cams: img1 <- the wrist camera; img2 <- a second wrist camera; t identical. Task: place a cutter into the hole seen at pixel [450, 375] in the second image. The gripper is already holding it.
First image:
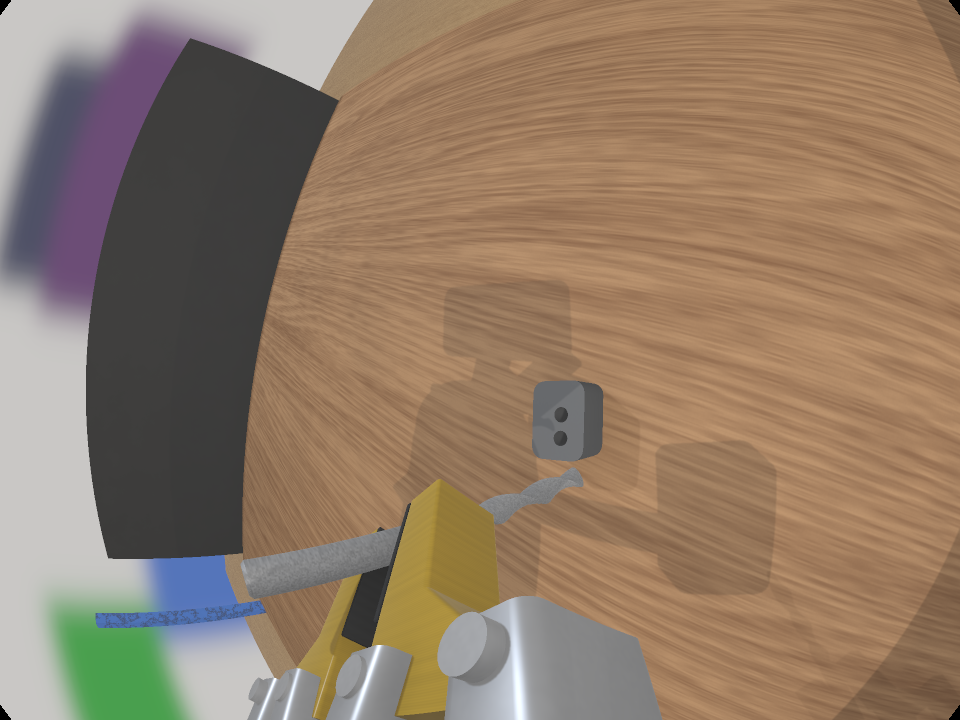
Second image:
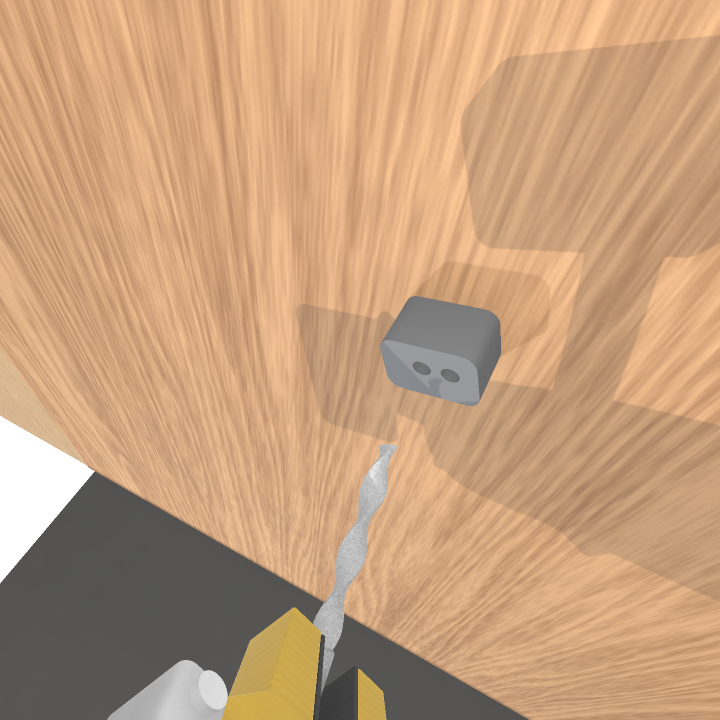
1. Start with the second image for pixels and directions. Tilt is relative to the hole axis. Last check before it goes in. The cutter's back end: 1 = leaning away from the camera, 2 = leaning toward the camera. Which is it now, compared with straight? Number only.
1
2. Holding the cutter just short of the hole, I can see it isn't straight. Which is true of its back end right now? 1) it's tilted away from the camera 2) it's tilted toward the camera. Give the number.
1
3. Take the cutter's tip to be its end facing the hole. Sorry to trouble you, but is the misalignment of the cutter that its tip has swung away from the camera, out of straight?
No
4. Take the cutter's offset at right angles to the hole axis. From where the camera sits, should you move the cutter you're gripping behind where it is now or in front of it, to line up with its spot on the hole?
Behind
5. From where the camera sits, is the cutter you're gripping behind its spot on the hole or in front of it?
In front
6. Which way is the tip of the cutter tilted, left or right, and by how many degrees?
Left, 8.8 degrees
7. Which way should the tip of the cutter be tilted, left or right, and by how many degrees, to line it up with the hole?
Right, 8.8 degrees
